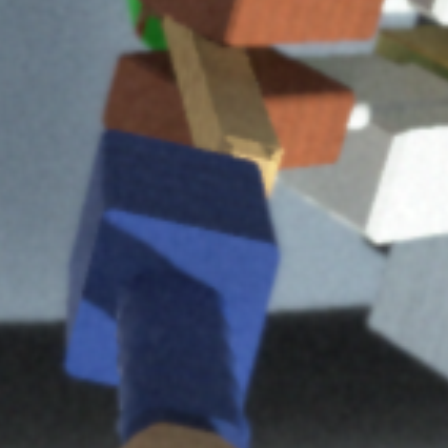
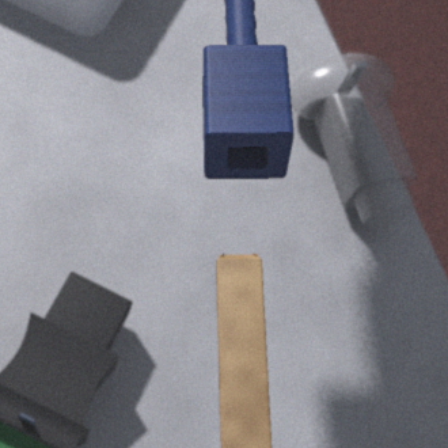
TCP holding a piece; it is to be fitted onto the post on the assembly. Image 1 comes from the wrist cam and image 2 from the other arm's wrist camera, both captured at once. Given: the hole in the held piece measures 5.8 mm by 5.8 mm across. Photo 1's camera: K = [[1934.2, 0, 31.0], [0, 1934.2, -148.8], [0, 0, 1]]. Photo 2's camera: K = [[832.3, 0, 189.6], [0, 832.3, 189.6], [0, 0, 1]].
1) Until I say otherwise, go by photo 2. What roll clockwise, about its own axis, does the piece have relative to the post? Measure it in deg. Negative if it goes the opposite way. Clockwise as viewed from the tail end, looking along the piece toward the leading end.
-1
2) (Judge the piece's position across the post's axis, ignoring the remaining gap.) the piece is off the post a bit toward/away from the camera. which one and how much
away, 10 mm
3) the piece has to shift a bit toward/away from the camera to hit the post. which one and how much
toward, 10 mm
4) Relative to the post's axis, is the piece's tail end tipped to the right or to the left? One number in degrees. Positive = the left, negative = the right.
0
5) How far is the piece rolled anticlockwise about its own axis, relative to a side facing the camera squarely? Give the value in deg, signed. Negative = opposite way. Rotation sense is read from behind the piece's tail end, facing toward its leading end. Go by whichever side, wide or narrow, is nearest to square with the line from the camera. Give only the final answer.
5
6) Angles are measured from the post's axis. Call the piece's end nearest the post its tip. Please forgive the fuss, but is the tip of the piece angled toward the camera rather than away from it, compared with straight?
Yes
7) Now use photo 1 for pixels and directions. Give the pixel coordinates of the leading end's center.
[163, 218]
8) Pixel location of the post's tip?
[245, 174]
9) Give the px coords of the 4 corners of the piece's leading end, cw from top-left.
[101, 125], [263, 160], [224, 310], [65, 275]
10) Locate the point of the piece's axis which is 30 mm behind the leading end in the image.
[182, 419]
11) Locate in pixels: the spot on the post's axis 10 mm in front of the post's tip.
[261, 222]
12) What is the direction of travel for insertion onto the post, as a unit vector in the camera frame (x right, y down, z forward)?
[-0.02, -0.22, 0.98]
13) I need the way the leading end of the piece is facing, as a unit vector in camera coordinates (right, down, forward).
[0.03, -0.21, 0.98]
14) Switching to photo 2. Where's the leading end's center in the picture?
[247, 158]
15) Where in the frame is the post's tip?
[238, 260]
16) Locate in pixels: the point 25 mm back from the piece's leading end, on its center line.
[240, 23]
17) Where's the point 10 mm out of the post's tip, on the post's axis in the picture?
[235, 186]
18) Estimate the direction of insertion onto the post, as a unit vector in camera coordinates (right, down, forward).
[0.01, 0.89, -0.46]
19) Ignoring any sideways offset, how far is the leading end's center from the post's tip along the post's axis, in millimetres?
19 mm
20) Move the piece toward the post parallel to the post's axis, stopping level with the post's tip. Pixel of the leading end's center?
[253, 287]
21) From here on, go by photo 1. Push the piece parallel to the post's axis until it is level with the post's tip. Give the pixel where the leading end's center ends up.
[144, 125]
